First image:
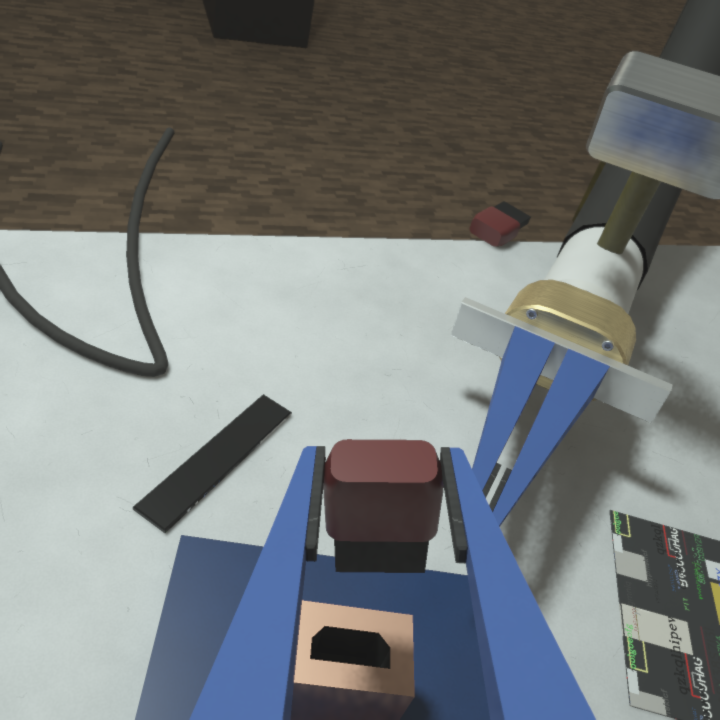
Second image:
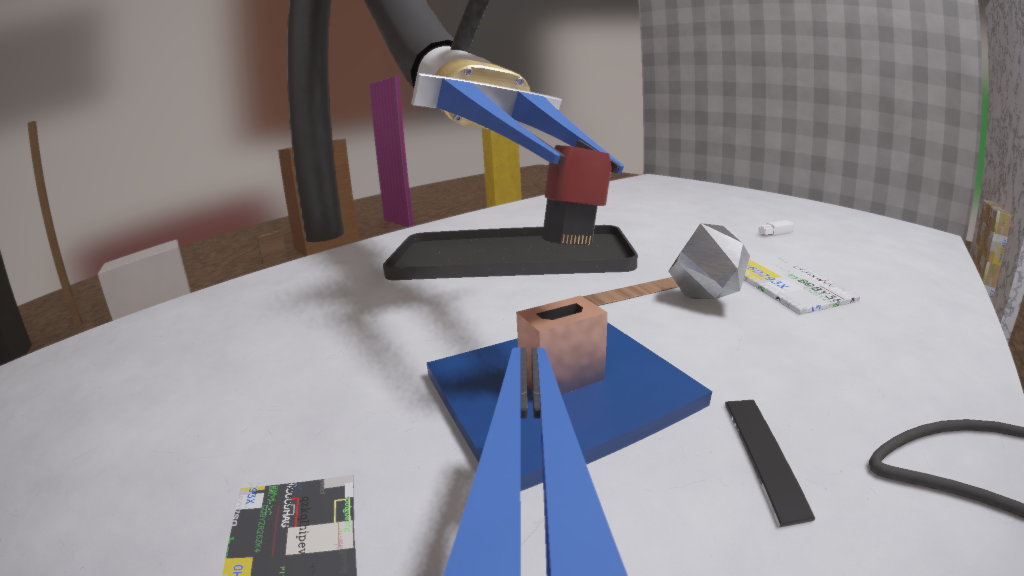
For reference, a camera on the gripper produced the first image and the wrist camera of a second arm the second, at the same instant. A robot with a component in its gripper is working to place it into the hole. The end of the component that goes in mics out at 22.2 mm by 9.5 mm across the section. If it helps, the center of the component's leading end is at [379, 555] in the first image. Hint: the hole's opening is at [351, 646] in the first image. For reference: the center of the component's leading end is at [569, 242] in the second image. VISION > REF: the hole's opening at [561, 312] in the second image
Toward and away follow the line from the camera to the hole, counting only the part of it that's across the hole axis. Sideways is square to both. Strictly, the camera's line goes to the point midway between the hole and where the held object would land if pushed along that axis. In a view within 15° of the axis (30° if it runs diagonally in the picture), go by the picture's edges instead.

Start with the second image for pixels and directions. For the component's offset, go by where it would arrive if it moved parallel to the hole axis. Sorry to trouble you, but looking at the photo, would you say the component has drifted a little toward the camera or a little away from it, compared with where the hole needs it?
toward

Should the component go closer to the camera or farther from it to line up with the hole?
Farther

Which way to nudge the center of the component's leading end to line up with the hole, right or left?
left

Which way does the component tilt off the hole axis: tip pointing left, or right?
left

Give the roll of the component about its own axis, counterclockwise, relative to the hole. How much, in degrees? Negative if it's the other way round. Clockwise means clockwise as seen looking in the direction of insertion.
1

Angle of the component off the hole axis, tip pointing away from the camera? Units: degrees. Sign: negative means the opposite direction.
-8

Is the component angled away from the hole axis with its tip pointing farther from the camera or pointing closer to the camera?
closer
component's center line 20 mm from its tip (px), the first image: [381, 511]
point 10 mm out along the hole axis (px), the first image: [358, 630]
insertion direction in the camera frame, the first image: [-0.20, 0.71, 0.67]
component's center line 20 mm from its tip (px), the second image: [576, 195]
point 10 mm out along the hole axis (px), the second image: [561, 292]
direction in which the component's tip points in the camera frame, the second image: [-0.12, 0.95, 0.28]
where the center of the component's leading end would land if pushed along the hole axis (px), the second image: [570, 318]
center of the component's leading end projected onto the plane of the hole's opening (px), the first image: [352, 620]

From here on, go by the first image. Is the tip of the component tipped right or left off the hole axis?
right

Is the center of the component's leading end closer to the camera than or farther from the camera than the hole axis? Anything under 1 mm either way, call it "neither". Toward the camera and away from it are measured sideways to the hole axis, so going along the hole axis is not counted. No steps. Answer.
farther

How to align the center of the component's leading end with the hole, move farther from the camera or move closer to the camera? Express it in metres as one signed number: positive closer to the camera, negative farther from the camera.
0.007
